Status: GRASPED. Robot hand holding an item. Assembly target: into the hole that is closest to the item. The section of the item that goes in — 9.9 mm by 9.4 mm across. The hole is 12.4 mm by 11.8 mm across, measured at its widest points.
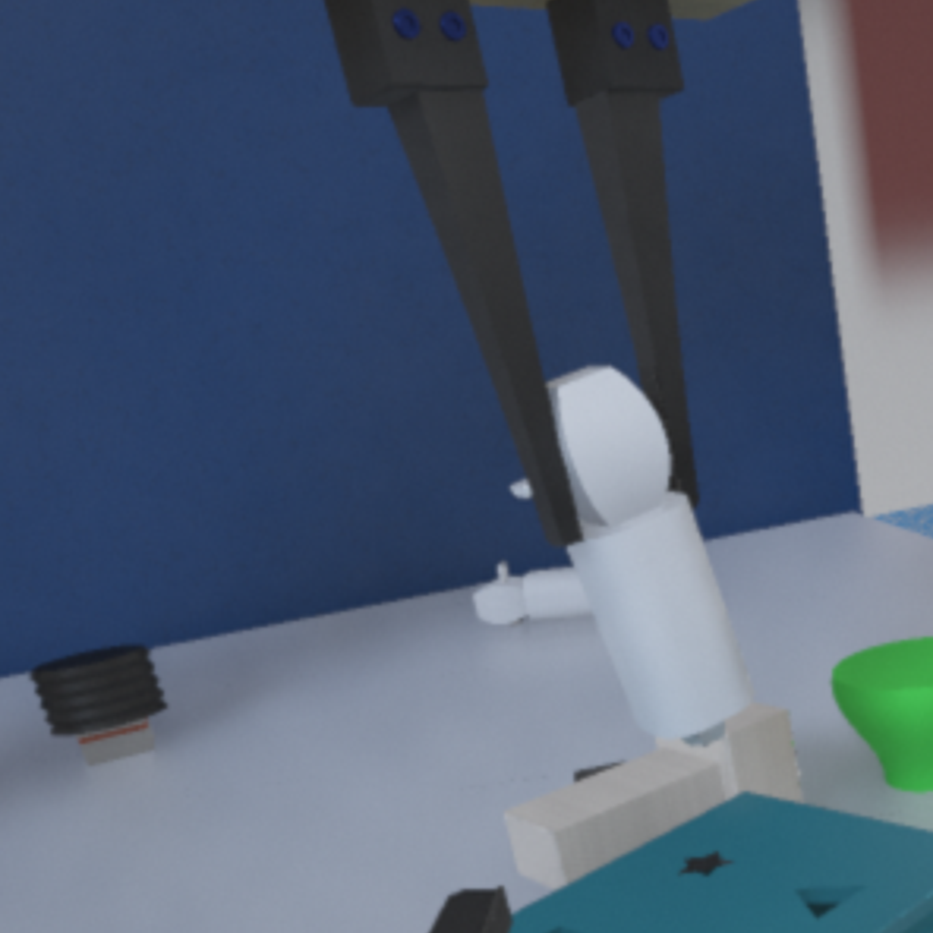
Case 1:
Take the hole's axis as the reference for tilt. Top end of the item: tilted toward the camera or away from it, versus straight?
Toward
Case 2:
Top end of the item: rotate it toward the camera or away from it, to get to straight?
Away
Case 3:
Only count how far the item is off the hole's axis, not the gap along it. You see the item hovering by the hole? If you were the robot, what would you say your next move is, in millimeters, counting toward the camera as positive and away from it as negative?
+5.9 mm
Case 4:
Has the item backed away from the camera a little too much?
Yes
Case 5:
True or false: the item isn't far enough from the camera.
False
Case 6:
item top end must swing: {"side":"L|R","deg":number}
{"side":"R","deg":9}
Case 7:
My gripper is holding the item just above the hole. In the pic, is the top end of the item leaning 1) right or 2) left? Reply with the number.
2
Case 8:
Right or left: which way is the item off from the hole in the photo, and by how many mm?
Right, 5.3 mm
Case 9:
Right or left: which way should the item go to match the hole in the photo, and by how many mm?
Left, 5.3 mm
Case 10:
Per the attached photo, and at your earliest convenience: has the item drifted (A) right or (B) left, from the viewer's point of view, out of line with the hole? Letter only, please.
A
